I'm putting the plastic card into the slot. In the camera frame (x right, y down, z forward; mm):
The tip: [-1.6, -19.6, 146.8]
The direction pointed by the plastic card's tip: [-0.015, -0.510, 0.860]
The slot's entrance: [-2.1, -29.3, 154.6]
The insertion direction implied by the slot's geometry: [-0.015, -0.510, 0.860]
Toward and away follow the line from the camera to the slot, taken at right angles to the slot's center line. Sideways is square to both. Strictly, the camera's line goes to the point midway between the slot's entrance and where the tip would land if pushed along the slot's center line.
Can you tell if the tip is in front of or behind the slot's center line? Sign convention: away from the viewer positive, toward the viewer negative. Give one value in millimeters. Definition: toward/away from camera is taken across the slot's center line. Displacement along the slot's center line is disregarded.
+4.4
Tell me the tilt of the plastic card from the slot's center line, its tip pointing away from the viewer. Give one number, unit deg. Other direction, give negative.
0
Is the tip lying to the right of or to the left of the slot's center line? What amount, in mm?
Right, 0.3 mm
